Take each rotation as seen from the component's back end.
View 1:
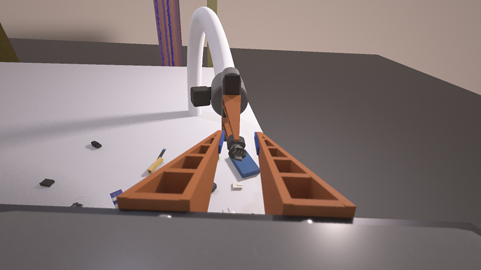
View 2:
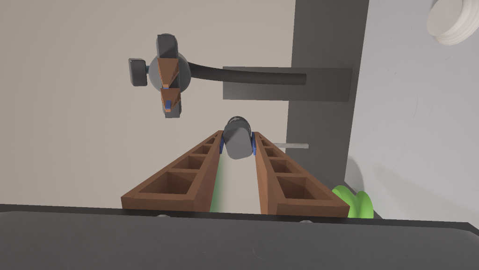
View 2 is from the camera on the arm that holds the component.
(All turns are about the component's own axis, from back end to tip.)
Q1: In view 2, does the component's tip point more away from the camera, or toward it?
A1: away

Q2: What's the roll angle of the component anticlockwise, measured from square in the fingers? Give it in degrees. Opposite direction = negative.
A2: 16.8

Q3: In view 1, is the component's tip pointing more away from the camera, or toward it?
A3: toward

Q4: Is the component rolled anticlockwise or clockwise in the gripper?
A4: anticlockwise
